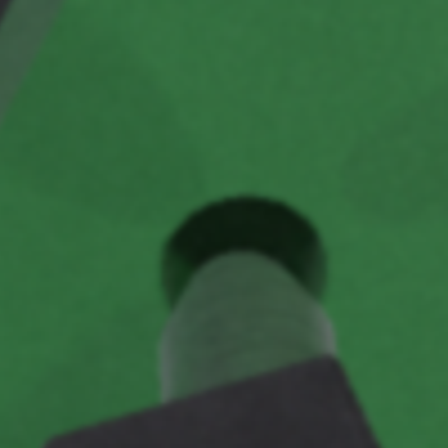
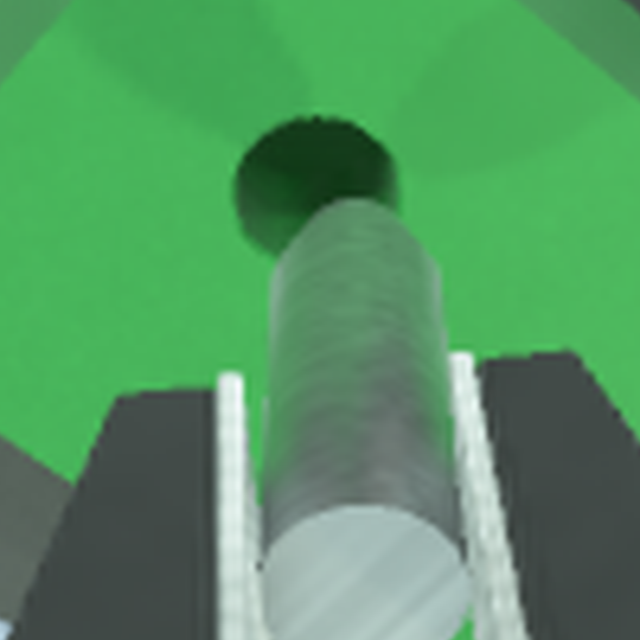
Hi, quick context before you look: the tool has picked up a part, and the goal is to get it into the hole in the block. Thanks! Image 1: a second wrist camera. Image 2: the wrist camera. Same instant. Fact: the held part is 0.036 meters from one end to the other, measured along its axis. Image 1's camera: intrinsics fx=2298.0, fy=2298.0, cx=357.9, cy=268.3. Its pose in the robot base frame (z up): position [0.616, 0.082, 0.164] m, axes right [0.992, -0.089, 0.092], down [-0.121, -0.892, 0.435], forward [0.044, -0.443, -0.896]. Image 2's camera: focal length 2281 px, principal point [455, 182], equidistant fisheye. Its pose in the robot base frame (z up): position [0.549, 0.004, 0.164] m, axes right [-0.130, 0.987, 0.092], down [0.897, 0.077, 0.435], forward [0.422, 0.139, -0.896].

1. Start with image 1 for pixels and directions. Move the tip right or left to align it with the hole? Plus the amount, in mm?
right, 0.5 mm
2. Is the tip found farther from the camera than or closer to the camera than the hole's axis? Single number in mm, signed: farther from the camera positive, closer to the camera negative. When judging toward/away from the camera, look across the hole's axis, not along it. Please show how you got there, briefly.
Image 1: tip at [240, 301], hole at [244, 273]
Image 2: tip at [354, 247], hole at [316, 194]
Let g be the gap along the axis, d the offset away from image 1's camera, and s the offset to the right in image 1
s ≈ -0.5 mm
In image 1 it looks 1.7 mm out along the axis: 0.44 g + 0.9 d = 1.7
In image 2 it looks 3.5 mm out along the axis: 0.44 g - 0.18 d + 0.88 s = 3.5
Solving: g = 8.1 mm, d = -2.1 mm
Answer: -2.1
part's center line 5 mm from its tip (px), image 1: [246, 342]
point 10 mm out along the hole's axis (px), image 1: [252, 345]
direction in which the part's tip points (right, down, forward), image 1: [-0.11, -0.47, 0.88]
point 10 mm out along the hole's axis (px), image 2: [322, 265]
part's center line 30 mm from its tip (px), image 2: [361, 520]
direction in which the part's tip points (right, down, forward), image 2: [-0.05, -0.44, 0.90]
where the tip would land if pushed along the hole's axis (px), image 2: [348, 191]
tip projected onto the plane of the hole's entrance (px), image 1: [234, 245]
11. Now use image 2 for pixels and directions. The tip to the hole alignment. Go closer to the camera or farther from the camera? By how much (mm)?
0.0 mm
